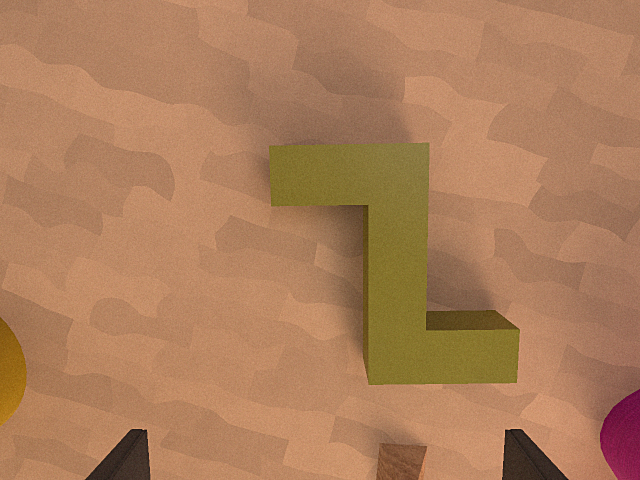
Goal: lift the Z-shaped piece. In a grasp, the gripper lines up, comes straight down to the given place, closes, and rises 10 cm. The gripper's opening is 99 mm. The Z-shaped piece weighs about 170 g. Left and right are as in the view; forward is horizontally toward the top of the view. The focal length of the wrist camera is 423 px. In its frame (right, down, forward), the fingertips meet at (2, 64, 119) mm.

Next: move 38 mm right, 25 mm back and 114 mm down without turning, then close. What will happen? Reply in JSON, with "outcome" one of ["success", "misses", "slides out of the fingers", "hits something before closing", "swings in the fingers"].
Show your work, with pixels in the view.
Open fingertips: (304, 369) and (483, 369)
Their height above the table: 11 mm
Way in: a finger hits the Z-shaped piece at (498, 383).
Answer: {"outcome": "hits something before closing"}

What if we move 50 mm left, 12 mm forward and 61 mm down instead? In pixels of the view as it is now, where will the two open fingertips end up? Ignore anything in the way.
(87, 341) and (323, 341)
